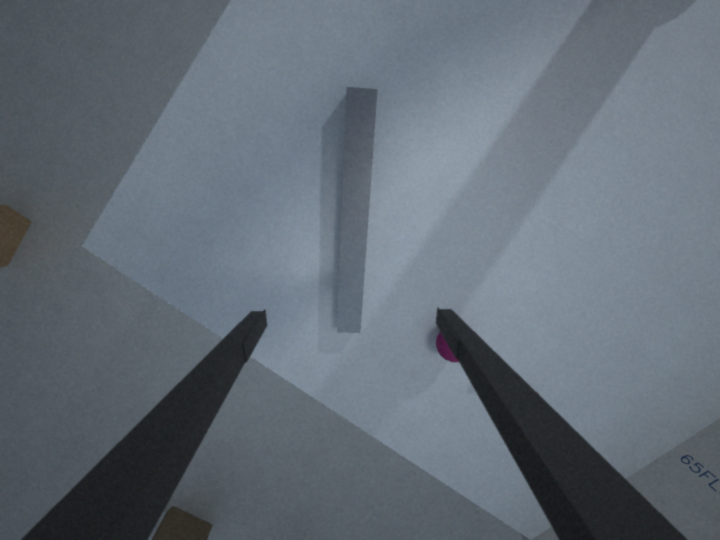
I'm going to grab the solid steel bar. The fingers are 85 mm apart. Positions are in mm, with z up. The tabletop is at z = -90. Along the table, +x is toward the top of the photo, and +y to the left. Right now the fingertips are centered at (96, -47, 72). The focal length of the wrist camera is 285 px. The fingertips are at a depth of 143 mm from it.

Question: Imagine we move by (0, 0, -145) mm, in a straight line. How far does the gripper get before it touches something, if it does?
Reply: All the way
